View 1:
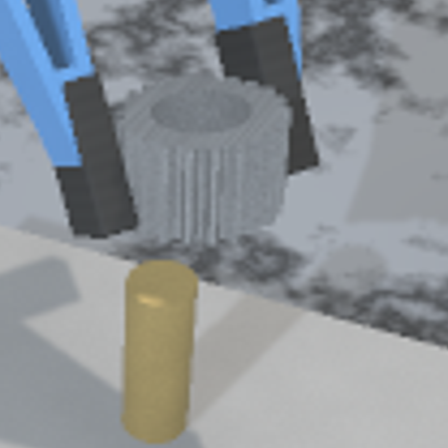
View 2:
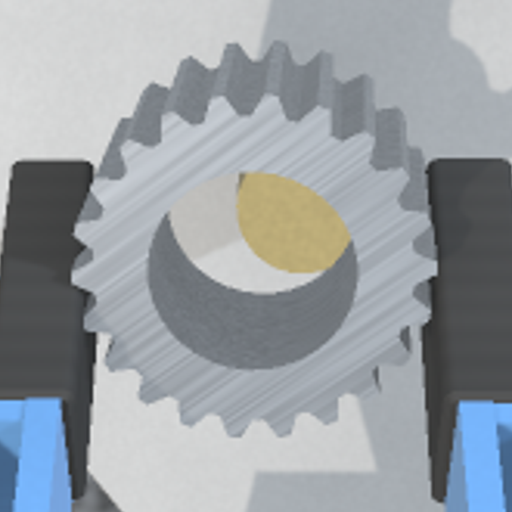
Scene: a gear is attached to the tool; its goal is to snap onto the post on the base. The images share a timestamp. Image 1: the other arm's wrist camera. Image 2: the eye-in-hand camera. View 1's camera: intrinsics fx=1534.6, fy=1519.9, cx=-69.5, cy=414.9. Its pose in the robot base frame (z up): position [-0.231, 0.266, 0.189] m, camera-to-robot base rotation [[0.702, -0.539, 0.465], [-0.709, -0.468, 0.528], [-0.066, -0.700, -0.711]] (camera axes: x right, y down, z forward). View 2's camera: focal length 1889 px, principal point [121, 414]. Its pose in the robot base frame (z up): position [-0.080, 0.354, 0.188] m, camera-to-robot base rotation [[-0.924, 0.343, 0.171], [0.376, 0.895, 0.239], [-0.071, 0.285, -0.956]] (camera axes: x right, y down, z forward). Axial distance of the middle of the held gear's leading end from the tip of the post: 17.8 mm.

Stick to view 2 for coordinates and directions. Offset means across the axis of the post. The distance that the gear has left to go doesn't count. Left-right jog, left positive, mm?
-3.7 mm
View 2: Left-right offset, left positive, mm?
3.7 mm
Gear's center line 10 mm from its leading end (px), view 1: [200, 146]
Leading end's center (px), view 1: [198, 203]
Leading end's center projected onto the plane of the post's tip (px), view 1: [192, 288]
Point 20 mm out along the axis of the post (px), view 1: [167, 186]
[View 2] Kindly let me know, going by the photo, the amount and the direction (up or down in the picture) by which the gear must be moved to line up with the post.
Down, 3.5 mm
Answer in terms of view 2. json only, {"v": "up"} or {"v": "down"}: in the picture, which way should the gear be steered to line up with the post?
{"v": "down"}
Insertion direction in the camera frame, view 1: [0.07, 0.70, 0.71]
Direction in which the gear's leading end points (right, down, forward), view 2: [0.12, -0.41, 0.90]
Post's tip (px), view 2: [303, 208]
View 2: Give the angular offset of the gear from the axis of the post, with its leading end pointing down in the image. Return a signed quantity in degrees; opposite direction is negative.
-8
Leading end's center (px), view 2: [262, 203]
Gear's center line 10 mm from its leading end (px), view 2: [256, 245]
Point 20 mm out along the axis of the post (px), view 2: [308, 253]
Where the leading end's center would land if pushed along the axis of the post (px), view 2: [262, 168]
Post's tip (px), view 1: [161, 282]
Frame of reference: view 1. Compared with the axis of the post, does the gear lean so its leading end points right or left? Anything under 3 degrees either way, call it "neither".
neither
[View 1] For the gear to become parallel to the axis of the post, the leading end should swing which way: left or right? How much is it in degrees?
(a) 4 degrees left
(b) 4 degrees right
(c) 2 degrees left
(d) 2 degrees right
c
